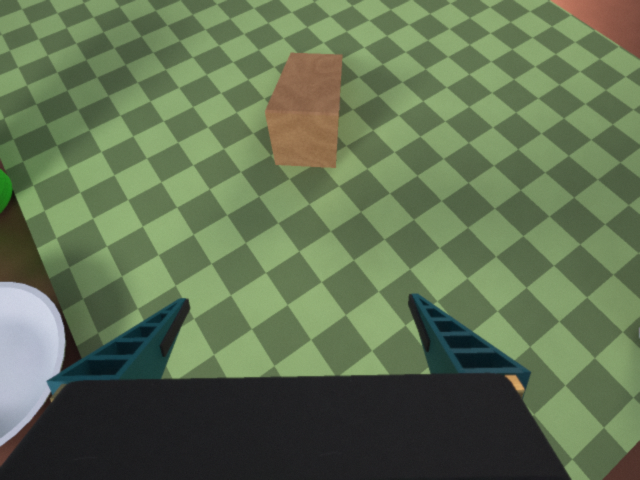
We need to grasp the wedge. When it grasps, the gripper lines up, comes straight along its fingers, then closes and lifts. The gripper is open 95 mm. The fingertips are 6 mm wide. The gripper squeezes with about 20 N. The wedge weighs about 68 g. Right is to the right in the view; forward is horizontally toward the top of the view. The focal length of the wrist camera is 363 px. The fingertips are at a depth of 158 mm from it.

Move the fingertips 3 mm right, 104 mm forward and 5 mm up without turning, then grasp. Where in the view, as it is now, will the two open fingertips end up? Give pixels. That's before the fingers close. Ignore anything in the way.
(220, 111) and (396, 108)

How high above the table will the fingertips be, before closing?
53 mm

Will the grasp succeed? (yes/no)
no
